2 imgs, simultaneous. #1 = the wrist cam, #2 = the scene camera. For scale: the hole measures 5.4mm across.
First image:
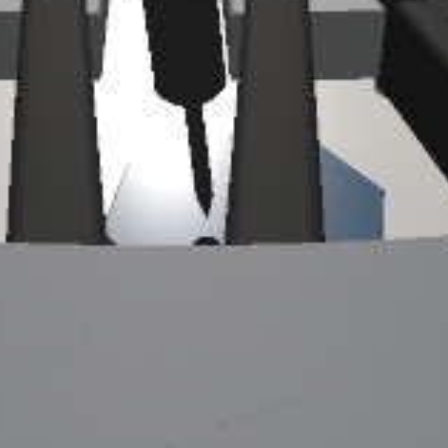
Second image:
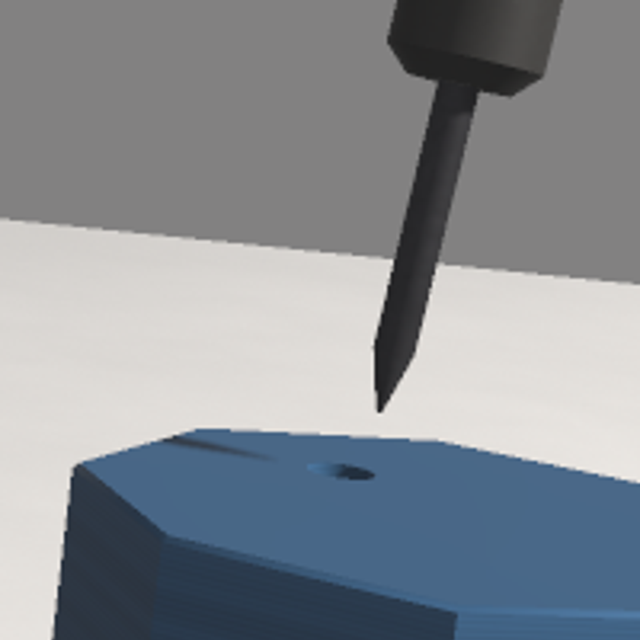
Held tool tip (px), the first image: (207, 217)
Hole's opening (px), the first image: (206, 246)
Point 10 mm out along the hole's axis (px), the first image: (208, 205)
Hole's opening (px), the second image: (341, 471)
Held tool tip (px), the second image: (379, 412)
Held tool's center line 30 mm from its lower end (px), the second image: (472, 30)
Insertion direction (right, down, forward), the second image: [-0.11, 0.98, 0.18]
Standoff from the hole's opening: 5 mm
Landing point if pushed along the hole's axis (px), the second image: (370, 476)
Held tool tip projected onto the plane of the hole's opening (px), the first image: (206, 237)

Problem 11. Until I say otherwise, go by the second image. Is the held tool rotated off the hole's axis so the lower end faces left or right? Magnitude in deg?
Left, 6°

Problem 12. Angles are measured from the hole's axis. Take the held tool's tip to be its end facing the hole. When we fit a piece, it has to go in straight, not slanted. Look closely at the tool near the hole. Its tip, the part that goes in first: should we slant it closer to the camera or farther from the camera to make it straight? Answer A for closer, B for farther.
B

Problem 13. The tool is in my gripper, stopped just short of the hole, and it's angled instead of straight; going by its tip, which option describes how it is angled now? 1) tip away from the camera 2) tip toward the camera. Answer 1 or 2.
2

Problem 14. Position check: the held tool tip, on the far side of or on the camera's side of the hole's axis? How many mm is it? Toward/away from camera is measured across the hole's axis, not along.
0 mm

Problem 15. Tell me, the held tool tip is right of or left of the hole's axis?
Right

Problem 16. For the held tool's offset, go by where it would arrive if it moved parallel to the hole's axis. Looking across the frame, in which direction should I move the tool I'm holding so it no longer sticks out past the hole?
To the left.

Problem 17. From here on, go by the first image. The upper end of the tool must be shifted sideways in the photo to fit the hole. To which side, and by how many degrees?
Right, 7°

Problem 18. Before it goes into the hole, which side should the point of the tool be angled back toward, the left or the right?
It should be angled back toward the left.
